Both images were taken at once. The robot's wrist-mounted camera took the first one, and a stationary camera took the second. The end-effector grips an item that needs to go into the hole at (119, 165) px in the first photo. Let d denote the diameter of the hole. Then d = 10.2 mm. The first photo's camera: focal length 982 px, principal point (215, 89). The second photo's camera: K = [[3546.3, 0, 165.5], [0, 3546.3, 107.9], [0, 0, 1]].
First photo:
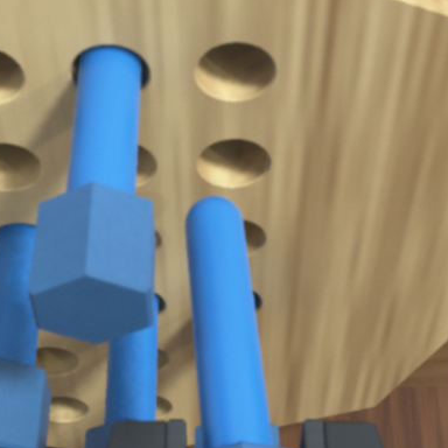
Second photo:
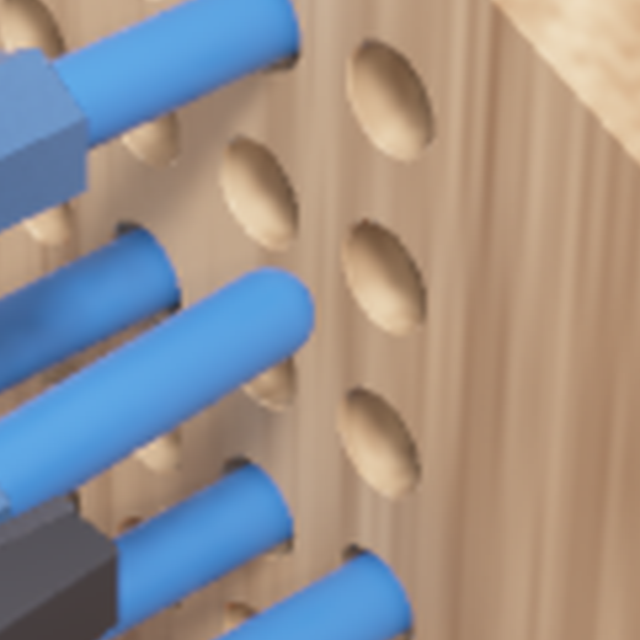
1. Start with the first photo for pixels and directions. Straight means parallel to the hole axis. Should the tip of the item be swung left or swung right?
It should be swung right.
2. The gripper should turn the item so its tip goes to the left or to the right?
So the tip goes to the right.
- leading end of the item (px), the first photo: (211, 202)
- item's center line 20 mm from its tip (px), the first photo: (225, 328)
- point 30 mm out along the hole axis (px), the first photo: (108, 352)
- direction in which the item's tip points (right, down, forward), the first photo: [-0.09, -0.71, 0.70]
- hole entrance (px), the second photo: (258, 192)
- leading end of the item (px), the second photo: (301, 295)
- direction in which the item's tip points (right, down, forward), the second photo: [0.73, -0.40, 0.56]
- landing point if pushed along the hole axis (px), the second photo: (357, 265)
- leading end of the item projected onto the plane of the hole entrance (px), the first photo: (210, 167)
